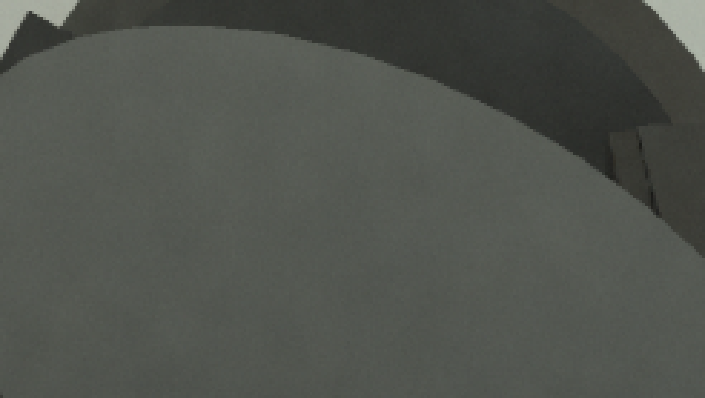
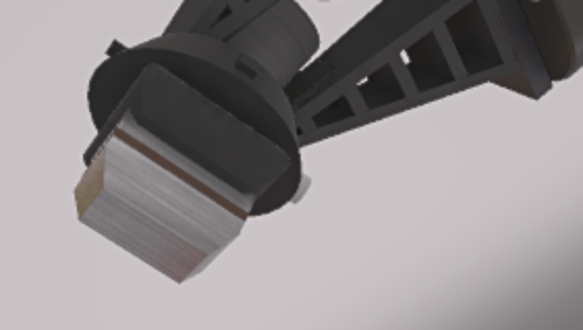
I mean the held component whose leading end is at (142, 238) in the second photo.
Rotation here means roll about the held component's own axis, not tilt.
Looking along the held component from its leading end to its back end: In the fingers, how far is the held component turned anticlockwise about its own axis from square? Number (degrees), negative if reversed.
30.2

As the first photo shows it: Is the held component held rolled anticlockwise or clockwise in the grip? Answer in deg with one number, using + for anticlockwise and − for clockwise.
-30.2

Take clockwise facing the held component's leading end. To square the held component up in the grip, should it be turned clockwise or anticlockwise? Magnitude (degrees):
clockwise, 30.2°

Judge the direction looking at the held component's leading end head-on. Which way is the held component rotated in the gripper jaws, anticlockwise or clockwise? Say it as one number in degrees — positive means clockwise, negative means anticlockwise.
-30.2

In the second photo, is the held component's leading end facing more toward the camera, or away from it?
toward
